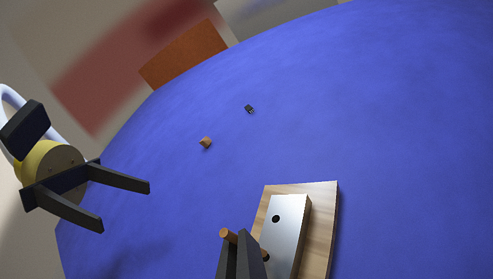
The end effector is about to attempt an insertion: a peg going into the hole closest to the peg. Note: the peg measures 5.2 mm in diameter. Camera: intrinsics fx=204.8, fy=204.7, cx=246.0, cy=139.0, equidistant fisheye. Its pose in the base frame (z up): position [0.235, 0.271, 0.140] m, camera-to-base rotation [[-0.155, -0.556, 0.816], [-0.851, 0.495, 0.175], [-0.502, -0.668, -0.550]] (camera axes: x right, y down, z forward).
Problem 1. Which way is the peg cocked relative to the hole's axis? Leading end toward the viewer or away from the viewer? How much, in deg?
Away, 1°

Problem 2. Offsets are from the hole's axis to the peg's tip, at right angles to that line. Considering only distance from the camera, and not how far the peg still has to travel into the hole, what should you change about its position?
Move it closer to the camera

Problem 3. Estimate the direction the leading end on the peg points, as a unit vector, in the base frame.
[0.03, -0.01, -1.00]

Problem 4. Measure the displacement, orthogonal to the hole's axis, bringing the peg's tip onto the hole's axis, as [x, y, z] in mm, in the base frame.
[-2.5, 0.0, 0.0]

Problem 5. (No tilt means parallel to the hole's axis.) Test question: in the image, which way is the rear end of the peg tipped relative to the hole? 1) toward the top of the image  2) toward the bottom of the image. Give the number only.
2

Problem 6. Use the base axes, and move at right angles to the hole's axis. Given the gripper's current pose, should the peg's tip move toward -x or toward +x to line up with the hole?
-x

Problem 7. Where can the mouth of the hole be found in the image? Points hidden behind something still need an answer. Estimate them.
(265, 257)

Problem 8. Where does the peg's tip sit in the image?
(263, 253)

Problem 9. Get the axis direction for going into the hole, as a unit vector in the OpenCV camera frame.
[0.50, 0.67, 0.55]

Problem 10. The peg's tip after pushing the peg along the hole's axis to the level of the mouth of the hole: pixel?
(264, 254)
